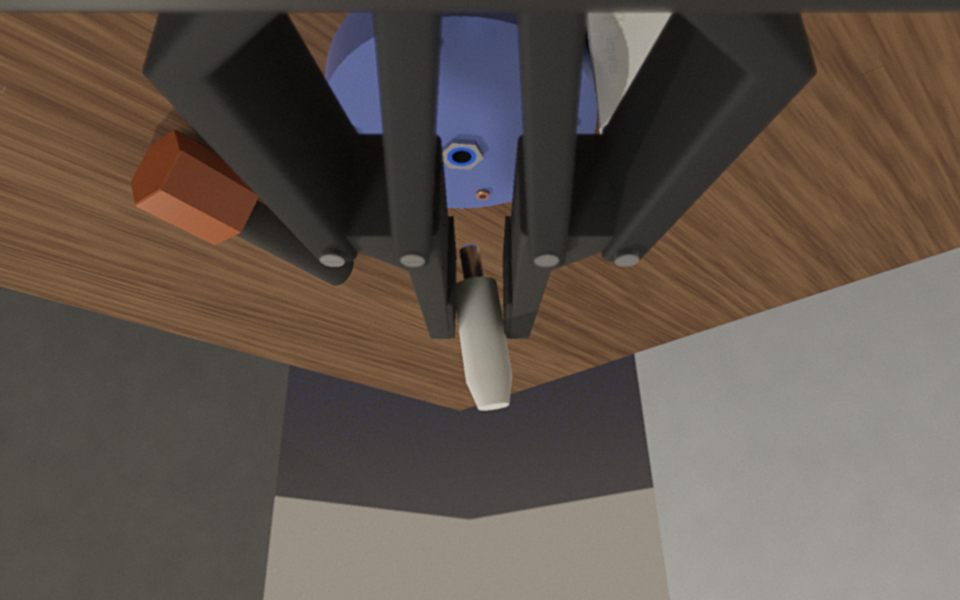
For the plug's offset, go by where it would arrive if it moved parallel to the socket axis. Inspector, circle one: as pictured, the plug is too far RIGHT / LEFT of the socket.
Right
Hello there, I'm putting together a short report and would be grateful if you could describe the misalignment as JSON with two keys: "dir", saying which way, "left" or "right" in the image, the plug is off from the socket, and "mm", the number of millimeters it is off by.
{"dir": "right", "mm": 1.5}
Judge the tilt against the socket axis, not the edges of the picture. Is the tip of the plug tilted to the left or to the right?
The tip is tilted to the left.
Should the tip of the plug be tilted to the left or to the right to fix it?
The tip should be tilted to the right.
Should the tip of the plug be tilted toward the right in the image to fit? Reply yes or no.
yes
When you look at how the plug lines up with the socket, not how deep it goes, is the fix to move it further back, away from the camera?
Yes
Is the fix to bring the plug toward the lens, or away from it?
Away from the lens, 7.2 mm.
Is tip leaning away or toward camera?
toward
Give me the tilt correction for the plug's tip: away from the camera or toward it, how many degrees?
Away from the camera, 8°
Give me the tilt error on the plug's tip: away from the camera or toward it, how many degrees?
Toward the camera, 8°
